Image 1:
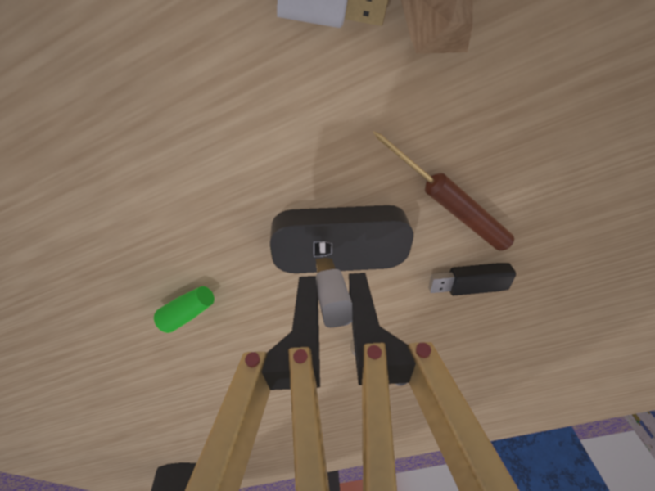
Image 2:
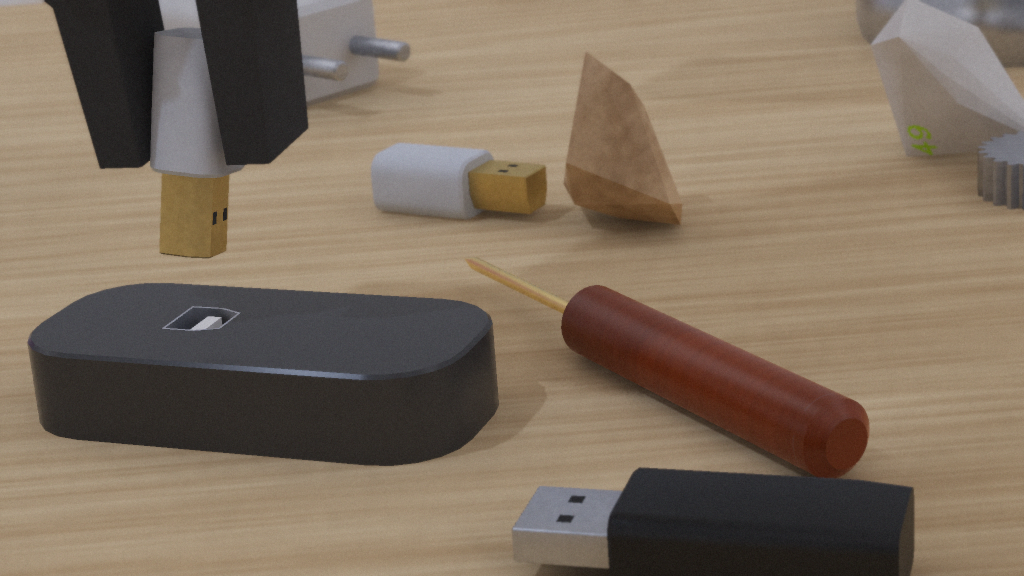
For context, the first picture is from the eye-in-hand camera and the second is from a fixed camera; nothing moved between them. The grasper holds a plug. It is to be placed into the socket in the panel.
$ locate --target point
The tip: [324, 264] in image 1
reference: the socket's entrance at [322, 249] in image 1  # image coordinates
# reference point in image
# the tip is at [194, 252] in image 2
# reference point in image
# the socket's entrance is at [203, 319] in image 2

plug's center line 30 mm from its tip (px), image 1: [337, 312]
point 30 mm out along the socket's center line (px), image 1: [328, 299]
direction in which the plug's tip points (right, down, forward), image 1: [-0.15, -0.54, 0.83]
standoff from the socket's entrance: 10.3 mm
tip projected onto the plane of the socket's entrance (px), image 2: [203, 319]
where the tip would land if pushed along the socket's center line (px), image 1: [322, 249]

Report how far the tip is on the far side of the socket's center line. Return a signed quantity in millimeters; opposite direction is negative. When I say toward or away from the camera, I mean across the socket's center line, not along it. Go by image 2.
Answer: -0.1

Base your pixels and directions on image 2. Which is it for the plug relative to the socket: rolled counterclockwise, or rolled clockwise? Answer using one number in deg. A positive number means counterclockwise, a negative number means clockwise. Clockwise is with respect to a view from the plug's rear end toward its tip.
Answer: 3

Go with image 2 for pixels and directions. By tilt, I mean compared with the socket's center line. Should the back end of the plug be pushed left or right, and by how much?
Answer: Left, 9°

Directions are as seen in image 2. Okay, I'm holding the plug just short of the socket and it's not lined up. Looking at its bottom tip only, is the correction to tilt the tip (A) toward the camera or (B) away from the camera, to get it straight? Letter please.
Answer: B

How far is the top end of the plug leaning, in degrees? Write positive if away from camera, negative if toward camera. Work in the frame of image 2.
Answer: +5°
